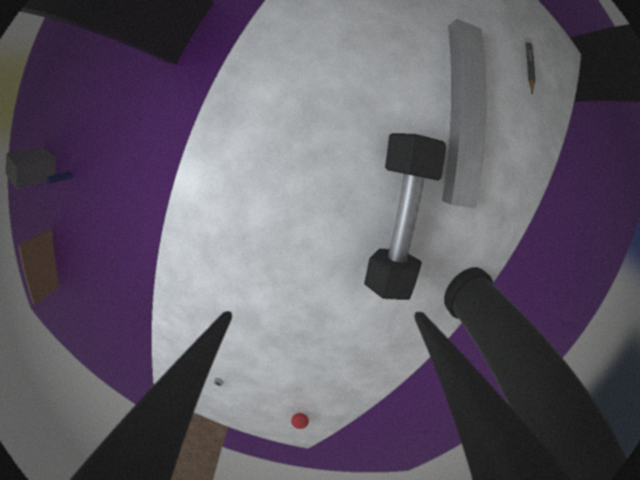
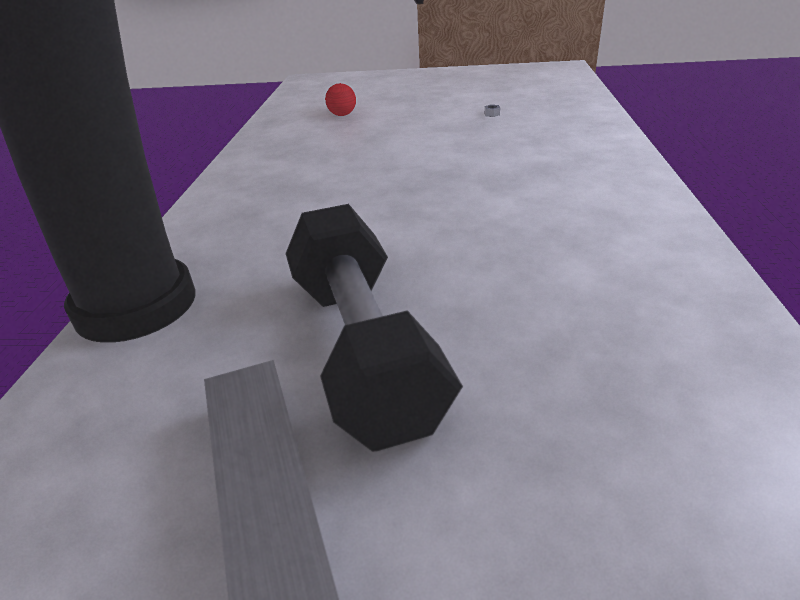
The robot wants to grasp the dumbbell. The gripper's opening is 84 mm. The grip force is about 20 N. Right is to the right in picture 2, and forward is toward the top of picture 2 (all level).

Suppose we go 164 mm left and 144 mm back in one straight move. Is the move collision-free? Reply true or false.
true
